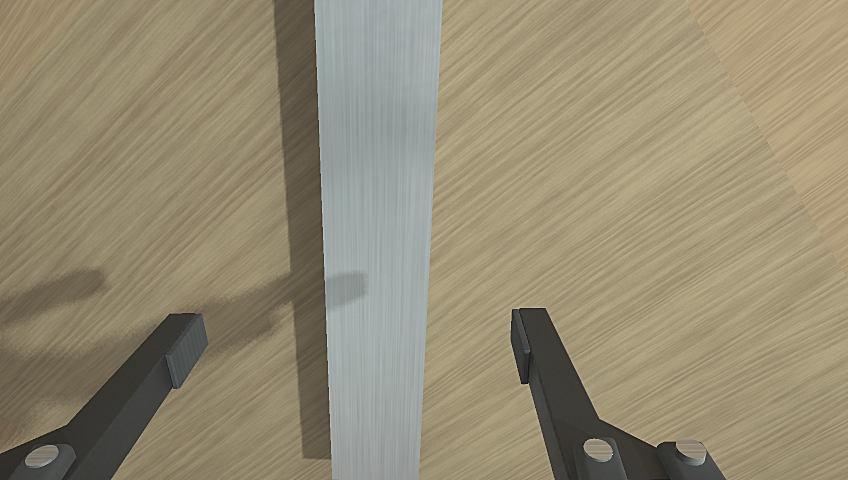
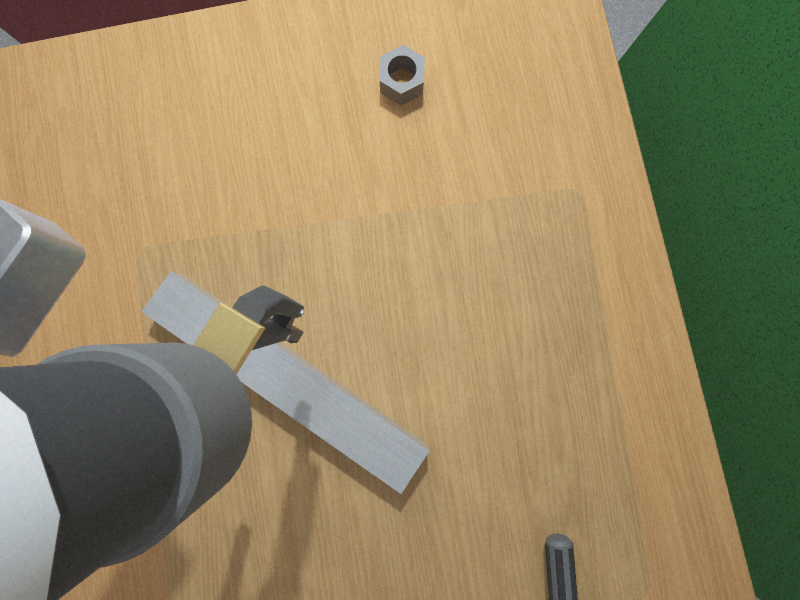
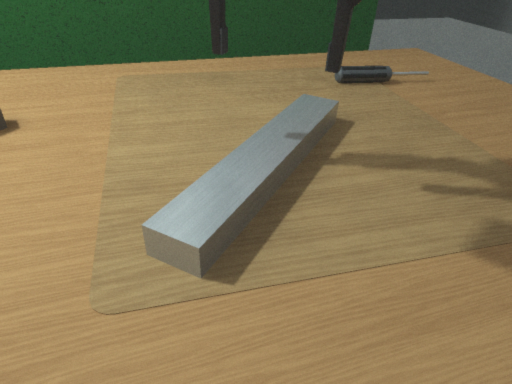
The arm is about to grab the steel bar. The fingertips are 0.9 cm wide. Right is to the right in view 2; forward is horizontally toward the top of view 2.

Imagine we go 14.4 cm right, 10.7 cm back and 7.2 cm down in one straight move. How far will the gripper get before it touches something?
All the way
